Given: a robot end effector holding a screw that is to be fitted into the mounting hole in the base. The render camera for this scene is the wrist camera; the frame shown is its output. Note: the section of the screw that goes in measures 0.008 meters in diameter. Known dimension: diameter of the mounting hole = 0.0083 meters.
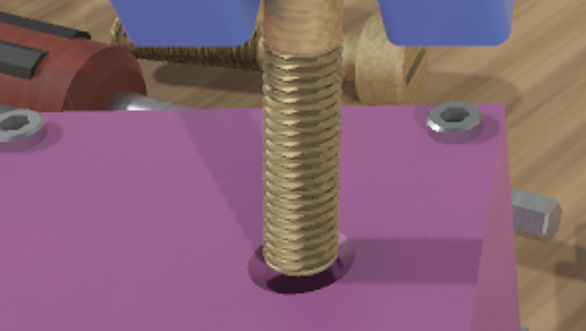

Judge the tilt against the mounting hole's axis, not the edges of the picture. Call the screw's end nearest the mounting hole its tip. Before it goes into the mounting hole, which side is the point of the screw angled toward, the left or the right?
It's angled toward the left.
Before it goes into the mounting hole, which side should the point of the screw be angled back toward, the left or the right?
It should be angled back toward the right.
